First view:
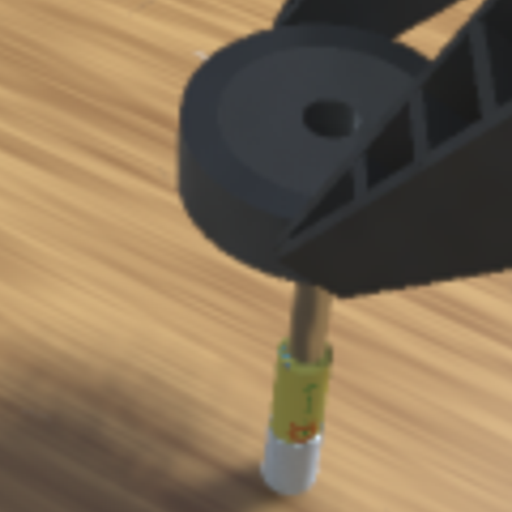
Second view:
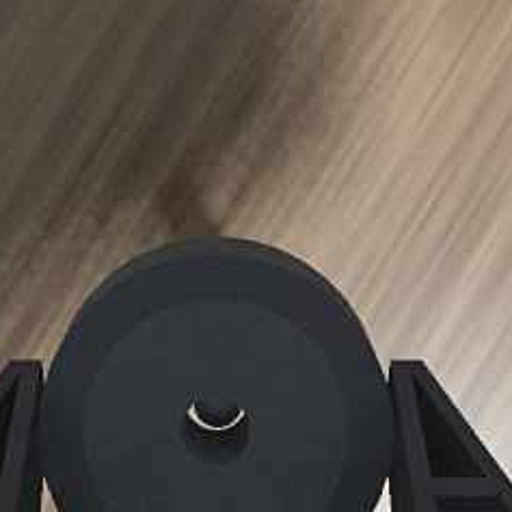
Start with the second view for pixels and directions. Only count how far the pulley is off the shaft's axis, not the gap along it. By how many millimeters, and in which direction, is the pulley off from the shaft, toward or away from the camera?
0.6 mm toward the camera

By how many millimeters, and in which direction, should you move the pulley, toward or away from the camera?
0.6 mm away from the camera
